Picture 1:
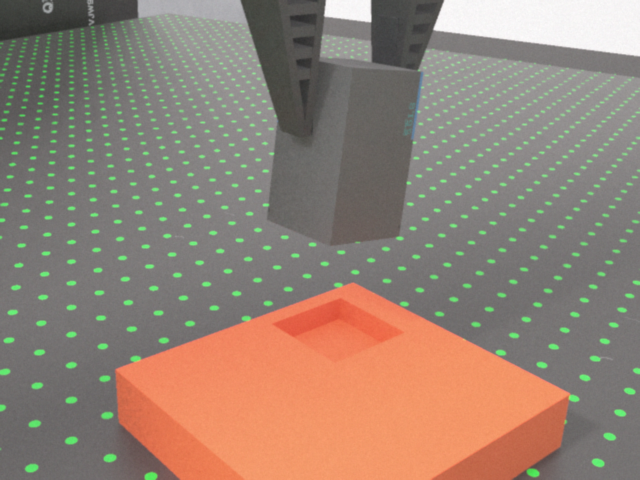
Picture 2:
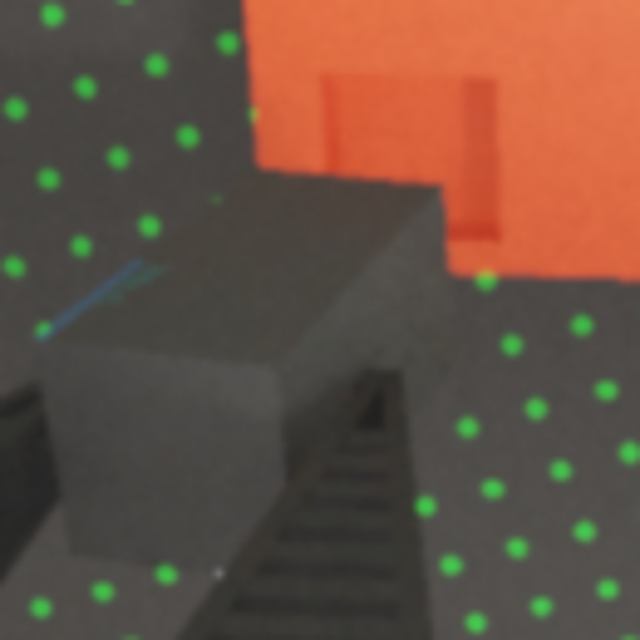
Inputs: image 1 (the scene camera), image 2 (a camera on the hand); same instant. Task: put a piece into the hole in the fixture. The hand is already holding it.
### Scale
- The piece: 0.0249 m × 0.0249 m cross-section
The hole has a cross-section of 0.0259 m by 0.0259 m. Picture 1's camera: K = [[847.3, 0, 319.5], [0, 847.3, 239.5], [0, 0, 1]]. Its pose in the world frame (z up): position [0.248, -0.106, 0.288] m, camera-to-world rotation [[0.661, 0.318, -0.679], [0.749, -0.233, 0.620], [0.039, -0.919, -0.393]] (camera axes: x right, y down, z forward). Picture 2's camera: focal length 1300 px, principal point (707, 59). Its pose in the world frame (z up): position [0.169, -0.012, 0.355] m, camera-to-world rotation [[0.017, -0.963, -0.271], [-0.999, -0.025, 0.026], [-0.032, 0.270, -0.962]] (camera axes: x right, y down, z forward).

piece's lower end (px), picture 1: (332, 228)
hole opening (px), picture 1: (337, 328)
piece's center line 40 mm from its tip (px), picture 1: (352, 75)
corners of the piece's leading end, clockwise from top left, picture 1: (266, 219), (335, 213), (398, 237), (330, 246)
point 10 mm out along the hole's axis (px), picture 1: (339, 295)
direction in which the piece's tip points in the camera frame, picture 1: [-0.12, 0.96, 0.26]
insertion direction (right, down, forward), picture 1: [-0.04, 0.92, 0.39]
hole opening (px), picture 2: (411, 159)
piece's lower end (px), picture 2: (358, 263)
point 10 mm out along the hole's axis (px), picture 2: (393, 183)
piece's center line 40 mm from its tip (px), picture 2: (184, 447)
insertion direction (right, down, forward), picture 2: [0.03, -0.27, 0.96]
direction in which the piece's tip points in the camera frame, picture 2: [0.18, -0.31, 0.93]
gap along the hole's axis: 28.2 mm
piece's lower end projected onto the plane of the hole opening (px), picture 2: (413, 183)
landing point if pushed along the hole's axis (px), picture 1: (328, 322)
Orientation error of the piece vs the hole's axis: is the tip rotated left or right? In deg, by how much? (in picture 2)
right, 9°
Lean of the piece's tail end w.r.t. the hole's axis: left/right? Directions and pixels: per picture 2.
left
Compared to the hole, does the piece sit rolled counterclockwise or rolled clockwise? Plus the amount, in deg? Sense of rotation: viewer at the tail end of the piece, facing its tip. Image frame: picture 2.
0°
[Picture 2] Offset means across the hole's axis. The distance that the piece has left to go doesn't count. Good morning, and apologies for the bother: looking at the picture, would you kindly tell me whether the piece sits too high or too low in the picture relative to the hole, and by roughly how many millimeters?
Too low, by 3.9 mm
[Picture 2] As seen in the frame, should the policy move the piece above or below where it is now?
Above
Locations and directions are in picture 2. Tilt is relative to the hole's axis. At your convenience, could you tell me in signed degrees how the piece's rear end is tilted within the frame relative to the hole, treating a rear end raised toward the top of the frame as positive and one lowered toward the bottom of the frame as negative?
-3°
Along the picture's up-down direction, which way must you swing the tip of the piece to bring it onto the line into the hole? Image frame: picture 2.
Downward
